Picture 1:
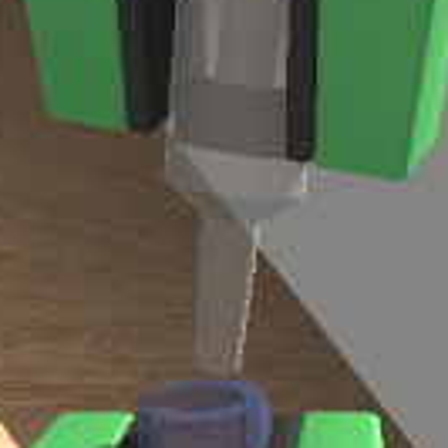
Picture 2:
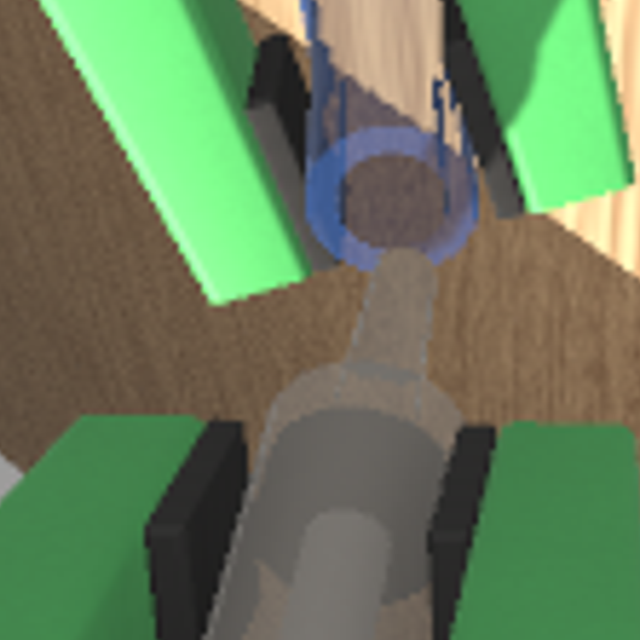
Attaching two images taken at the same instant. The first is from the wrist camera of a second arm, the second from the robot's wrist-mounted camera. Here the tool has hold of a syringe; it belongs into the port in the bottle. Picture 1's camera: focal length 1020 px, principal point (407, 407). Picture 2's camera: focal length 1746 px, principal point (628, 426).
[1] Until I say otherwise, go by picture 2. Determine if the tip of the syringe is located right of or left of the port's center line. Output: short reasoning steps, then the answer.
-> Tip at (405, 272), port at (392, 202)
Gap along the axis ≈ 1.8 mm
Pushed straight in, it lands at (405, 259)
Its miss has a component of 11.7 px right
Scale that way ≈ 13.16 px/mm
Offset = 11.7 / 13.16 = 0.9 mm
Final answer: right
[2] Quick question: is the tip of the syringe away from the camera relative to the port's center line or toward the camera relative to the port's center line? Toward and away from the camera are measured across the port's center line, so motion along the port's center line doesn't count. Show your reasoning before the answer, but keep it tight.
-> Picture 2: tip at (405, 272), port at (392, 202)
Picture 1: tip at (217, 366), port at (202, 398)
Let g be the gap along the axis, d the offset away from picture 2's camera, and s the offset to the right in picture 2
s ≈ 0.9 mm
In picture 2 it looks 5.3 mm out along the axis: 0.52 g + 0.85 d - 0.01 s = 5.3
In picture 1 it looks 3.2 mm out along the axis: 0.95 g + 0.28 d + 0.16 s = 3.2
Solving: g = 1.7 mm, d = 5.2 mm
Final answer: away
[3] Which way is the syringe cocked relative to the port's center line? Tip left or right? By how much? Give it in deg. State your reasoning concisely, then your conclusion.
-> Tip at (405, 272)
30 mm back along its center line: (345, 551)
If it were straight, that would be at (412, 535)
The difference has a component of 67.8 px left
At about 15.85 px/mm, that's 67.8 / 15.85 = 4.3 mm
Its back end leans asin(4.3 / 30) = 8° that way, so its tip points right
Final answer: right, 8°
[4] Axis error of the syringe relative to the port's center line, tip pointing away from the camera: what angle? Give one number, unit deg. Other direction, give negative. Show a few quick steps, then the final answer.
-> If it were straight, the syringe would be seen about 34° from end-on
It's seen about 37° from end-on
Its back end leans 37 - 34 = 3° away from the camera, so its tip points toward the camera
Final answer: -3
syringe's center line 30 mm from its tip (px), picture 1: (245, 74)
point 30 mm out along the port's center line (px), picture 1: (180, 92)
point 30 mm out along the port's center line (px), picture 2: (396, 455)
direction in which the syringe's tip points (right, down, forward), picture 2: [0.03, -0.66, 0.75]
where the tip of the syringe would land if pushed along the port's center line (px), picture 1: (218, 382)
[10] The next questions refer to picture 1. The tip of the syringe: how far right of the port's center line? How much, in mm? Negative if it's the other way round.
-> 1.8
